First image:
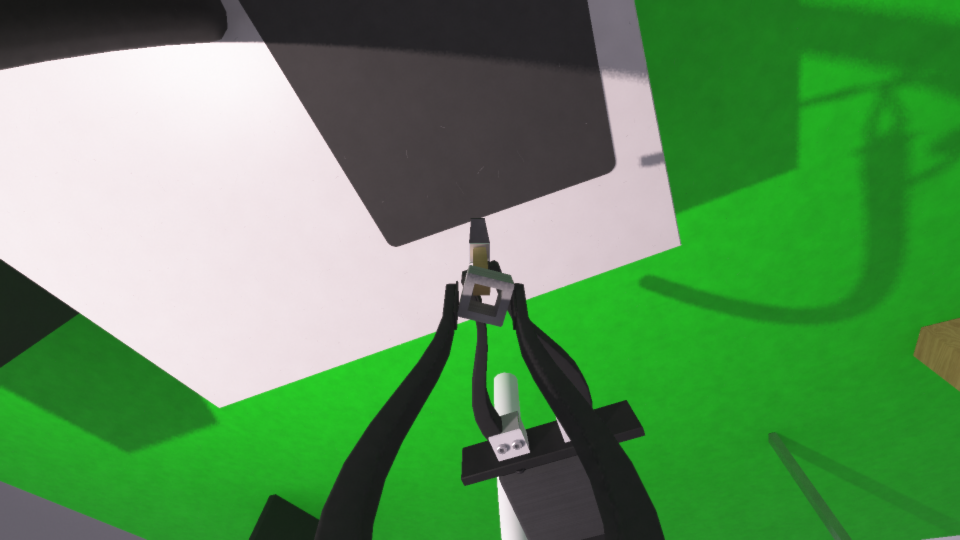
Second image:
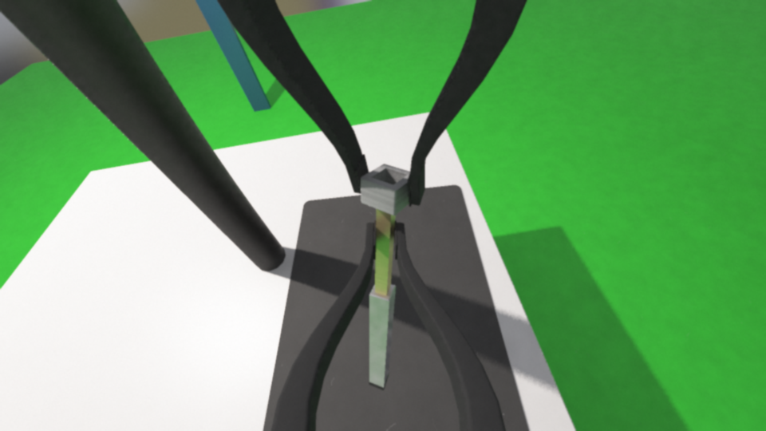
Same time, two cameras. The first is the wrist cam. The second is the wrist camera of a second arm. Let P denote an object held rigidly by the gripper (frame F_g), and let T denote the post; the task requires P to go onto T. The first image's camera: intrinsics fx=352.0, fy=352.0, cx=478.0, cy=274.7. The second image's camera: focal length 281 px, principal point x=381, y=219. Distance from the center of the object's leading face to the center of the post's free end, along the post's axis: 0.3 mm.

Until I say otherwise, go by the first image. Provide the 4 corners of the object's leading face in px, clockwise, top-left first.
x=469, y=264, x=512, y=275, x=500, y=315, x=458, y=304
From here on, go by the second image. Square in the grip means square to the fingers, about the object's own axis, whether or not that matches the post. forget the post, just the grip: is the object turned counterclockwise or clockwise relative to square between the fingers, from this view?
clockwise
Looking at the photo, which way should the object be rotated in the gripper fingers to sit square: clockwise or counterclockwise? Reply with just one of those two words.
counterclockwise
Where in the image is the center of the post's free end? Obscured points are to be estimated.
x=386, y=198
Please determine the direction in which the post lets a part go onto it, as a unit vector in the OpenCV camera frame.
[-0.03, 0.81, 0.59]
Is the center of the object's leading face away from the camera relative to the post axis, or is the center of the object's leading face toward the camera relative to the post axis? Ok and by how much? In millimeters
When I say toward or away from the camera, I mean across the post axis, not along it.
Toward, 2 mm
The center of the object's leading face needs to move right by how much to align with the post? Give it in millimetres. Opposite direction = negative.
-1
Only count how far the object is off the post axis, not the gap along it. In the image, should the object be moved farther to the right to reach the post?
No
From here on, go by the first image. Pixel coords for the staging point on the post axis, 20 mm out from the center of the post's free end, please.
x=482, y=305
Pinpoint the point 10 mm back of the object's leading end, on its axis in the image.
x=485, y=299
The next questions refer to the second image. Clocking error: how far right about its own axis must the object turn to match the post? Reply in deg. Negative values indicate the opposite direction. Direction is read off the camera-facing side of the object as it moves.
14.6
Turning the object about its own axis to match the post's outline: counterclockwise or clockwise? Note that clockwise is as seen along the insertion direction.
Counterclockwise
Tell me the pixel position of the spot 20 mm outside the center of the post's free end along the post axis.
x=388, y=154
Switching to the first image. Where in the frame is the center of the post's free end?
x=481, y=287
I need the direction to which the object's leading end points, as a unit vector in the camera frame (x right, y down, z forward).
[0.00, -0.28, 0.96]
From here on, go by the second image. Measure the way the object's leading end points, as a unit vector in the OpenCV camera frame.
[-0.01, 0.81, 0.59]
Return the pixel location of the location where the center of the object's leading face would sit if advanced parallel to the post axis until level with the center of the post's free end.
x=388, y=200
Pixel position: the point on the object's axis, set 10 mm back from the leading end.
x=389, y=179
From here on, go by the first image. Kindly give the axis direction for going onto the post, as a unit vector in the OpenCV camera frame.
[-0.01, -0.28, 0.96]
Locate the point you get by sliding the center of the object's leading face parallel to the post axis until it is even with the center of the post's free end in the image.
x=484, y=289
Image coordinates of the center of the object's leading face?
x=484, y=290
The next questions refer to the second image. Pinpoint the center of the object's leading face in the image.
x=388, y=200
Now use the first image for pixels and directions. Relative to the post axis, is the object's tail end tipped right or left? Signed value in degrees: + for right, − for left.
-0.8
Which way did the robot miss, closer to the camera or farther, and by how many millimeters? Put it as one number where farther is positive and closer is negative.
+1 mm
